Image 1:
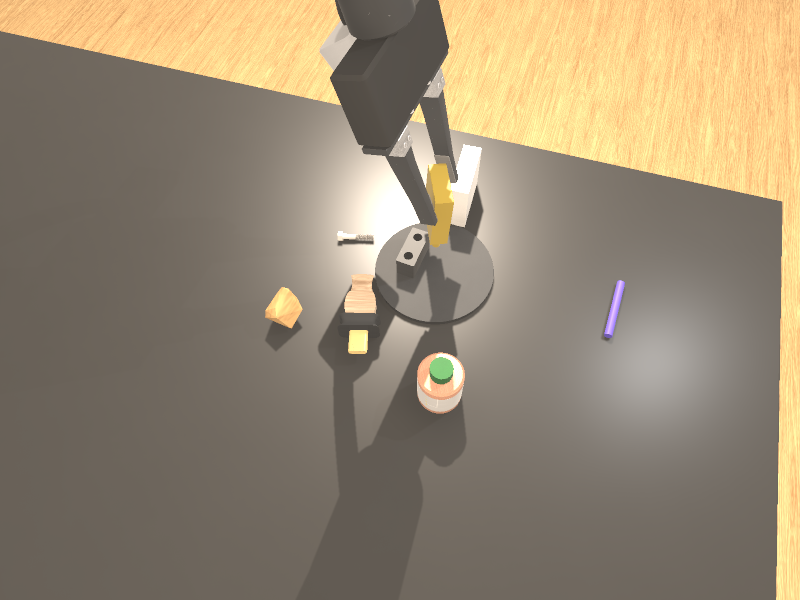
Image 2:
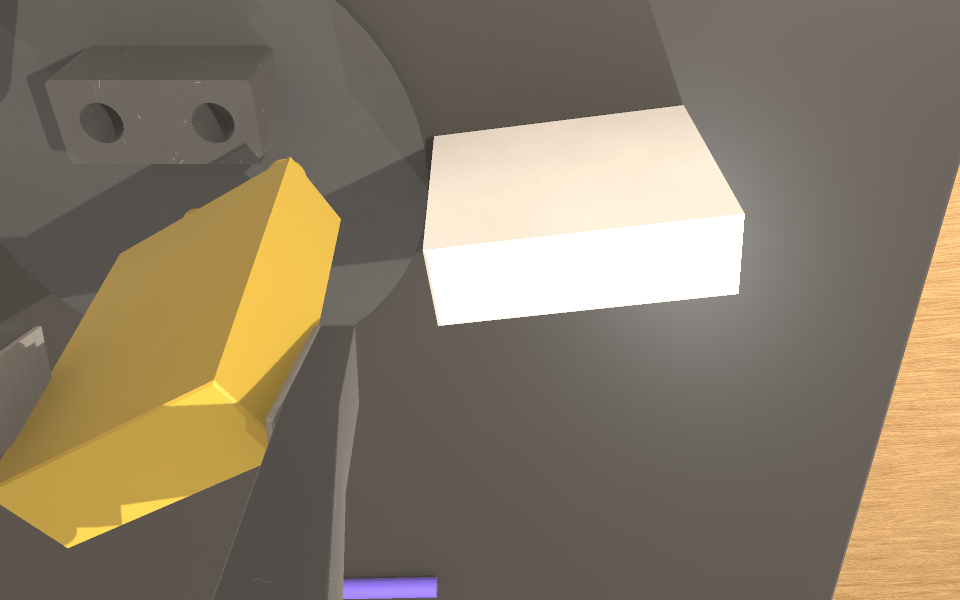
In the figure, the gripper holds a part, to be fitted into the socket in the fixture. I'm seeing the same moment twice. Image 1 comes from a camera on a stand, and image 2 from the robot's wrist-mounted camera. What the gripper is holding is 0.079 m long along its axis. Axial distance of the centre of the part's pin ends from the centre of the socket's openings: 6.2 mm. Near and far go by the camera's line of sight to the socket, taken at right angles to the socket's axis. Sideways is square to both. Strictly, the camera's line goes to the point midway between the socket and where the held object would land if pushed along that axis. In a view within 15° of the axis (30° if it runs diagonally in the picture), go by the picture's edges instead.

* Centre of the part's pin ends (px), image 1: (434, 234)
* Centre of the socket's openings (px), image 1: (413, 246)
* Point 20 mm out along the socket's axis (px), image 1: (413, 234)
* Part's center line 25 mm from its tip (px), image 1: (436, 219)
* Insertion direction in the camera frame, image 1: [0.02, 0.49, 0.87]
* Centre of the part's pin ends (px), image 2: (244, 199)
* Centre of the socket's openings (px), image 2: (157, 123)
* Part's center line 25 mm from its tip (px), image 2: (218, 263)
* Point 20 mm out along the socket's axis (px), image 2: (125, 163)
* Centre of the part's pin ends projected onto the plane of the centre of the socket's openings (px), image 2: (250, 186)
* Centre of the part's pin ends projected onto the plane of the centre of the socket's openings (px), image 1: (433, 237)
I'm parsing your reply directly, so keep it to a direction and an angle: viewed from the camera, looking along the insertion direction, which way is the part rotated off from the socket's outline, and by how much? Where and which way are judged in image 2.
counterclockwise 30°
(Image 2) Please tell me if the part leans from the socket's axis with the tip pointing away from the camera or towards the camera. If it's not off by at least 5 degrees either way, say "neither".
neither
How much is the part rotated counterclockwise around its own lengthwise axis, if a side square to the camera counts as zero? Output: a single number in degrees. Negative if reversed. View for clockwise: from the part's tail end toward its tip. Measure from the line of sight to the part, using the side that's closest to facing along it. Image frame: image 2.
-32
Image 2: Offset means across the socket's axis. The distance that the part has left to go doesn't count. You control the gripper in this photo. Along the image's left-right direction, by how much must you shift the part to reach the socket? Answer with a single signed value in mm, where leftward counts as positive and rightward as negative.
+23.8 mm
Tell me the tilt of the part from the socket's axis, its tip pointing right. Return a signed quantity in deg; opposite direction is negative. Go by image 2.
-3
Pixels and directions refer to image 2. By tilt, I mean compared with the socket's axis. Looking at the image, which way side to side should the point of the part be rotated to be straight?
Right
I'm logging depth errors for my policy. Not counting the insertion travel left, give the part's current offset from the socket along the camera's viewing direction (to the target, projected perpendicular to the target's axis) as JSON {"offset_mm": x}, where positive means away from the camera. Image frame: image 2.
{"offset_mm": 1.1}
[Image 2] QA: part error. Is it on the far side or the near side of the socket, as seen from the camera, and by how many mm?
Far side, 1.1 mm
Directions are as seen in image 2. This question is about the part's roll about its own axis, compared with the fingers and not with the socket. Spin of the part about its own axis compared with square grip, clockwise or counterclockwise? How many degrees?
30 degrees counterclockwise
